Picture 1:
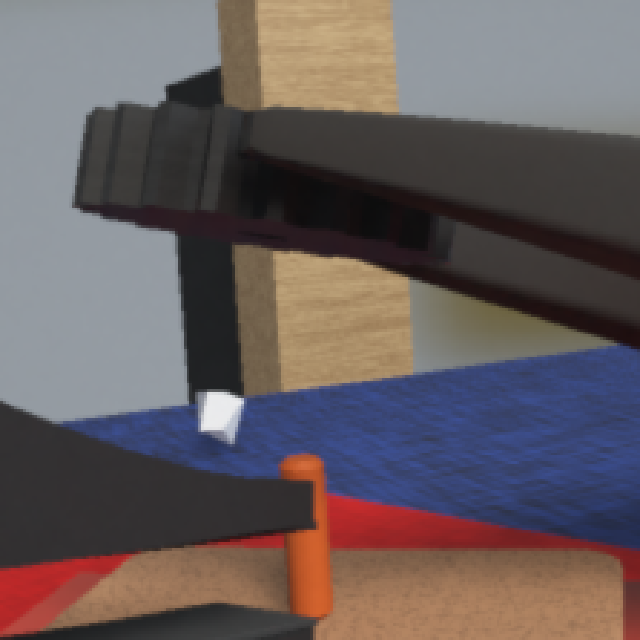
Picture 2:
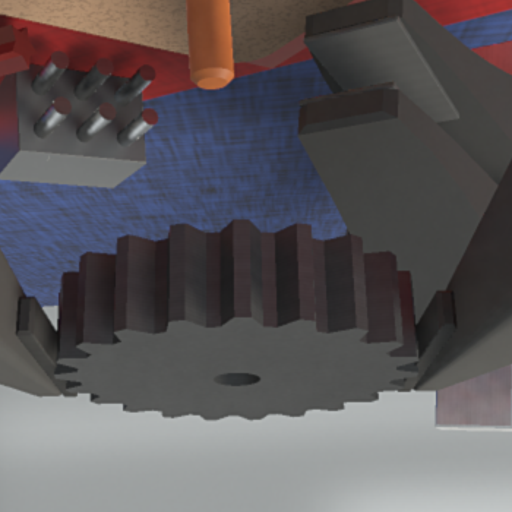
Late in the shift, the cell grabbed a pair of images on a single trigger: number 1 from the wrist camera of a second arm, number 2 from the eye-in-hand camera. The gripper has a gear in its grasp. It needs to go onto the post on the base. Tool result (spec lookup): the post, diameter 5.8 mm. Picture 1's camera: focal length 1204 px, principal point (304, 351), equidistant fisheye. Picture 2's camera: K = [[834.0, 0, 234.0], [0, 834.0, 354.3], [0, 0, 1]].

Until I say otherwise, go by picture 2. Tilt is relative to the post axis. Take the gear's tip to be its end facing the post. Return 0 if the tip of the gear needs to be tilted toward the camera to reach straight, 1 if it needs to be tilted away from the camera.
0

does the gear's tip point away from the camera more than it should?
yes

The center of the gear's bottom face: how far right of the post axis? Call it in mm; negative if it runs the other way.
+1.3

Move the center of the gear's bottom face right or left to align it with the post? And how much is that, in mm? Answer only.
1.3 mm left

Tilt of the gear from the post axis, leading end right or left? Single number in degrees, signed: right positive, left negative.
+3

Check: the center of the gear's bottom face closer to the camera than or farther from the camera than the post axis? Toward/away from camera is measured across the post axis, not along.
Farther

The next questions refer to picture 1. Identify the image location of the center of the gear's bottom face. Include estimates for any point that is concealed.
(261, 235)

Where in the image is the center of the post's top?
(301, 458)

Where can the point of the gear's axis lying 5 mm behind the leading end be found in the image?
(268, 195)

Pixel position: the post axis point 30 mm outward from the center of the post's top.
(285, 220)

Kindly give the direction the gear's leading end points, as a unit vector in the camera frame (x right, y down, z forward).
[-0.15, 0.99, 0.01]

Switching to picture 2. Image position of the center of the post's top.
(212, 83)

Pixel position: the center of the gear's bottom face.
(235, 299)

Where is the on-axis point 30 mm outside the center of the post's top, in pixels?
(226, 307)

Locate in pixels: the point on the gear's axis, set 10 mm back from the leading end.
(236, 370)

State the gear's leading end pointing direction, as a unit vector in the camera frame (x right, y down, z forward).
[-0.01, -0.95, 0.30]

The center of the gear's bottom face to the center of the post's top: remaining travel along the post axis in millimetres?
28.5 mm

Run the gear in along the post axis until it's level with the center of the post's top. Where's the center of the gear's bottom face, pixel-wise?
(222, 92)

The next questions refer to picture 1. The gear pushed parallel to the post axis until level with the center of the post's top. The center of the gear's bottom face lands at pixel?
(277, 464)

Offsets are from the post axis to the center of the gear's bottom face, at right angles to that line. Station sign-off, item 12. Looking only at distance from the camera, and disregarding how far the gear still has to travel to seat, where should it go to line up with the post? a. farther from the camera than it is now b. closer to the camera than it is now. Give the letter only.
a
